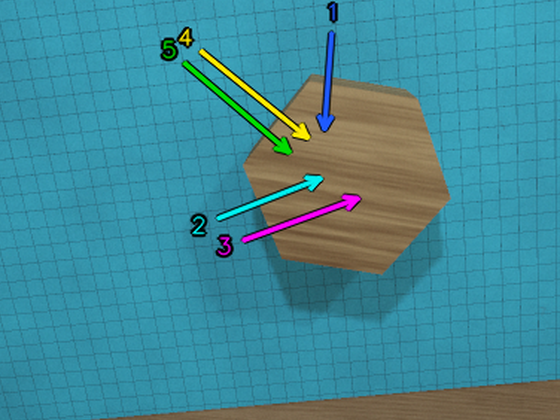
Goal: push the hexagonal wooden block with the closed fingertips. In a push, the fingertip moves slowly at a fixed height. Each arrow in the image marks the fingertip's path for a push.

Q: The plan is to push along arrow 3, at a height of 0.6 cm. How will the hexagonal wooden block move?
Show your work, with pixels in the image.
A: The push goes from (244, 239) to (357, 198).
In the image, it goes mostly right.
The center of mass is at (345, 171). Projected to the push's height, it's at (344, 164).
The push's line passes below the center of mass.
Pushing right, below the center of mass, turns it counterclockwise.
Answer: It slides, and turns counterclockwise by about 30° (seen from above).
